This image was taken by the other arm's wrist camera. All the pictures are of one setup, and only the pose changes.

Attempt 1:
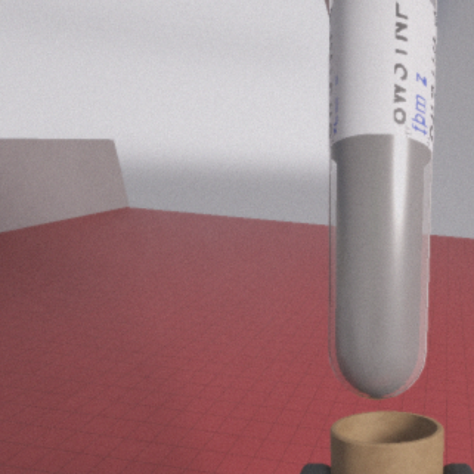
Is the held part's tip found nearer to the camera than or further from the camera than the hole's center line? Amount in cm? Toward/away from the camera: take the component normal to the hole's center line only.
0.12 cm nearer
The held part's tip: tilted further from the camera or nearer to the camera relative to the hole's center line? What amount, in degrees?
1.3° nearer
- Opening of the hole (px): (386, 425)
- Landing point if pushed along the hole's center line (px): (376, 427)

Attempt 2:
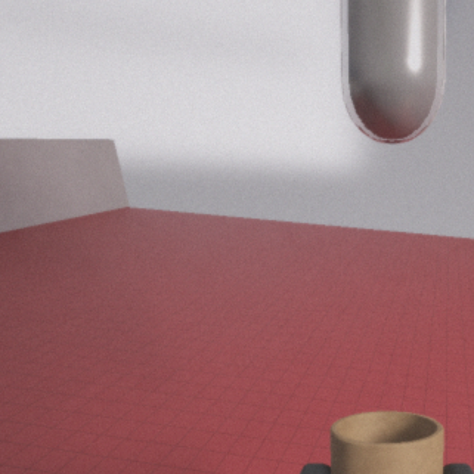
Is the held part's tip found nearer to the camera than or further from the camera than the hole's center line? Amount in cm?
0.17 cm further
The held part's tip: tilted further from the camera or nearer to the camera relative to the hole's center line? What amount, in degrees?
0.0°
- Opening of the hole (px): (386, 425)
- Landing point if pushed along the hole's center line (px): (392, 423)

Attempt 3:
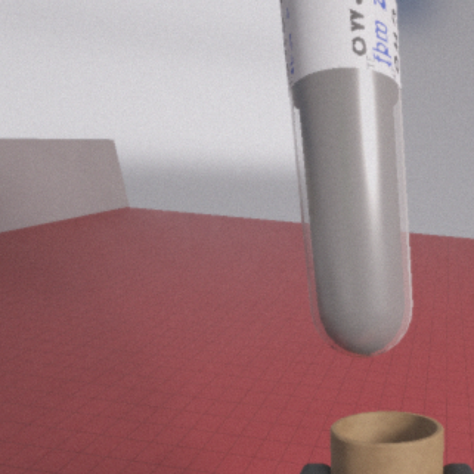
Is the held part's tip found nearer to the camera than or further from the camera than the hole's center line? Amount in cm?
0.24 cm nearer
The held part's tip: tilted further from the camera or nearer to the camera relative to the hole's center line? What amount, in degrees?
2.5° further
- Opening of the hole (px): (386, 425)
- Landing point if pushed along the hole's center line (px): (366, 428)

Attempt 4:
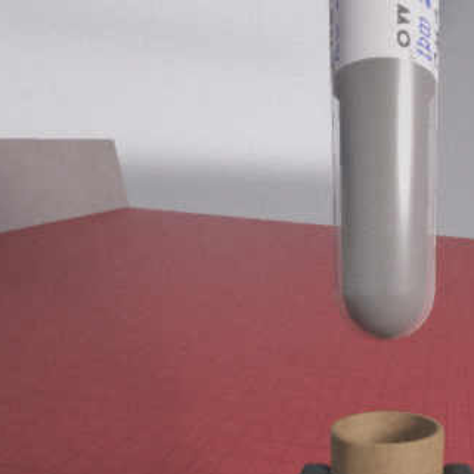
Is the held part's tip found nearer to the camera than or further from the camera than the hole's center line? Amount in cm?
0.06 cm nearer
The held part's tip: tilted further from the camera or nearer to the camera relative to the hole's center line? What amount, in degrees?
0.0°
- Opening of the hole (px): (386, 425)
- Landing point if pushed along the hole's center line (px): (384, 426)

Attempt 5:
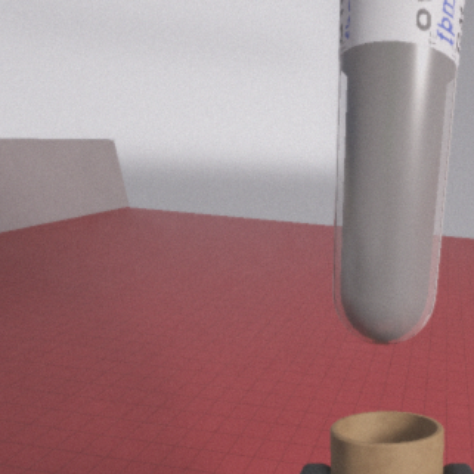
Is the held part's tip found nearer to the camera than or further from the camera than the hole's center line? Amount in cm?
0.21 cm nearer
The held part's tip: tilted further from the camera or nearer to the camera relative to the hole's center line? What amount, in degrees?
8.2° further
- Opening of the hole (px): (386, 425)
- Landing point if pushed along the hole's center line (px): (381, 428)
